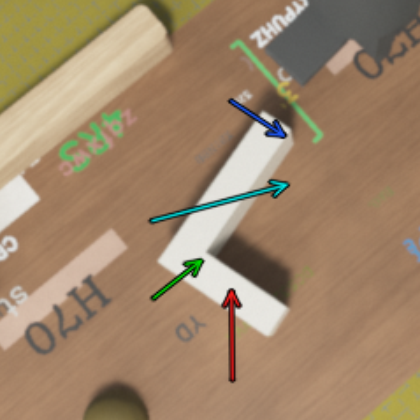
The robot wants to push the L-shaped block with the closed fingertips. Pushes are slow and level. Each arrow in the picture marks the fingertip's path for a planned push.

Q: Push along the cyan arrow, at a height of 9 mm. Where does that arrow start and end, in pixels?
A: From (151, 220) to (286, 185)

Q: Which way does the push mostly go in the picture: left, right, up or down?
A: right

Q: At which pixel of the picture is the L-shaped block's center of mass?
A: (232, 232)

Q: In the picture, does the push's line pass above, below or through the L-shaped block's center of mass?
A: Above it

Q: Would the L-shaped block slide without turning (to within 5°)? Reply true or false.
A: false
